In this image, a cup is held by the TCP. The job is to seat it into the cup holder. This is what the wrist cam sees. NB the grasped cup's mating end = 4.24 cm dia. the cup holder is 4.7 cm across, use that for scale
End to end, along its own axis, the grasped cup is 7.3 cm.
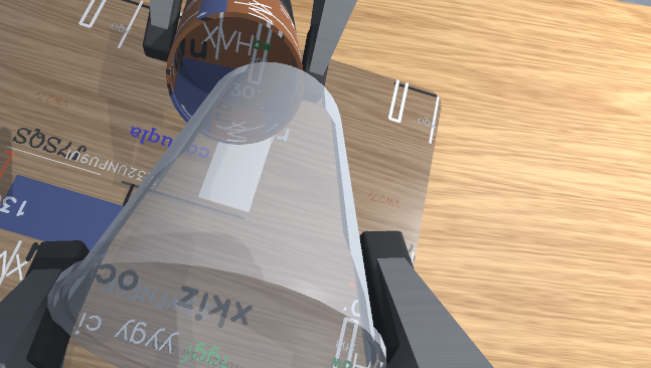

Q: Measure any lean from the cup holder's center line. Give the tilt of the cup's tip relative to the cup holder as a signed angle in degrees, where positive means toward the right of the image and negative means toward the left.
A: +10°

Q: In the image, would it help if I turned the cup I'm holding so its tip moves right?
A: No

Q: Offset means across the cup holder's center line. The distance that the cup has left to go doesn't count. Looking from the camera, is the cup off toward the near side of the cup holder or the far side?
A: Near side

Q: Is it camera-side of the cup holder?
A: Yes.

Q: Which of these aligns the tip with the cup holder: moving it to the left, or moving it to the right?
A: left

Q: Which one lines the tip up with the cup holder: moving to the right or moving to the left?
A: left

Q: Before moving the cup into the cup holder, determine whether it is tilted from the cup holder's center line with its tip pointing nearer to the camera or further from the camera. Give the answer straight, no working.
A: nearer

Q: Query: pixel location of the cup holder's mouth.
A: (236,87)

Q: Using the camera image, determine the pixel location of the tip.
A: (272,129)

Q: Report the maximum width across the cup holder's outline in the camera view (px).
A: 132 px

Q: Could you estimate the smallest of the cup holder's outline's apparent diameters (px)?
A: 122 px

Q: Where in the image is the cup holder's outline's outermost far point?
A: (238,141)

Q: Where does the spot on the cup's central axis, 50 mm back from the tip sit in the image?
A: (241,259)

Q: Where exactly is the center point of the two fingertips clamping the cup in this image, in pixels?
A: (225,247)

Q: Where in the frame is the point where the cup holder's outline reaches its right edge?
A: (300,89)

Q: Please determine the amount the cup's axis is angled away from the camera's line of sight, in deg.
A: 37°

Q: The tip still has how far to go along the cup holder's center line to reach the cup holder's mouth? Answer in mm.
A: 29.9 mm

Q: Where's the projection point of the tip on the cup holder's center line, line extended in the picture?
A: (233,135)

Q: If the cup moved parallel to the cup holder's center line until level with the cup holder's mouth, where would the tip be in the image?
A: (269,82)

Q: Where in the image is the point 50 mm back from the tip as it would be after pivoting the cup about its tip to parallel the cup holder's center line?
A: (279,256)
